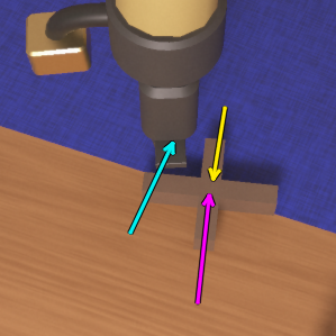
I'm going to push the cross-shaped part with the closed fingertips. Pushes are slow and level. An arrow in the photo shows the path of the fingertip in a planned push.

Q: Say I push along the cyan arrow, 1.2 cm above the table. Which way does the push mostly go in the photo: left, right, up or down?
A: up

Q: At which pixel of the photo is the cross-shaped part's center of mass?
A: (209, 193)

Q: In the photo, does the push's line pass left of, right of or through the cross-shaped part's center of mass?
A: Left of it

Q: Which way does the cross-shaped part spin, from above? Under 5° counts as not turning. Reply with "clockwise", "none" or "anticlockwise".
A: clockwise
